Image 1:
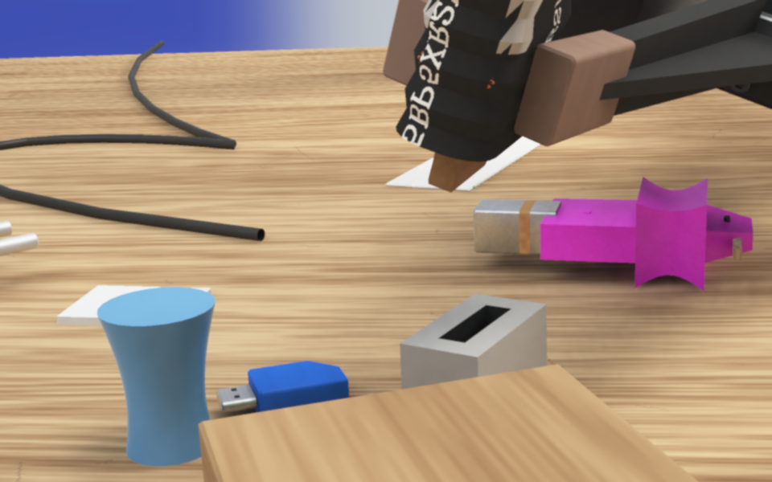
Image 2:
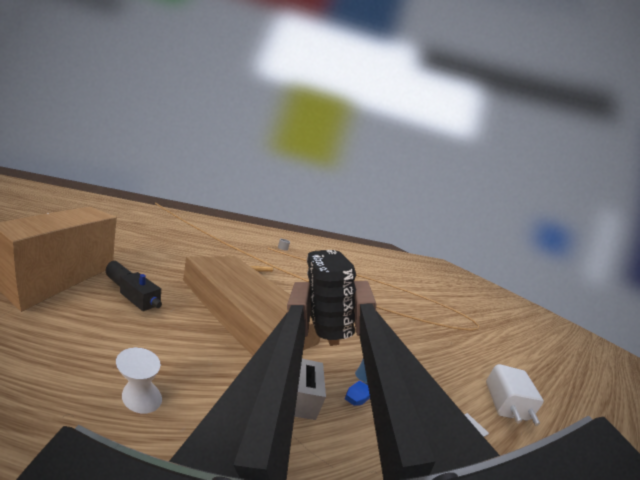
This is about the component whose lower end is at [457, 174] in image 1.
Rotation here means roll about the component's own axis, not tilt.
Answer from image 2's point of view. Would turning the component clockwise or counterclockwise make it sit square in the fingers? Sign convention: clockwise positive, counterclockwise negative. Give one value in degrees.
12
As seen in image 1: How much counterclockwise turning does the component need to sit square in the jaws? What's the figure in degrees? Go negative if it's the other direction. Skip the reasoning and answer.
-12
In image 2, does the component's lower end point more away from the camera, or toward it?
away
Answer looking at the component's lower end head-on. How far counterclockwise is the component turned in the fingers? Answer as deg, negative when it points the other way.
-12
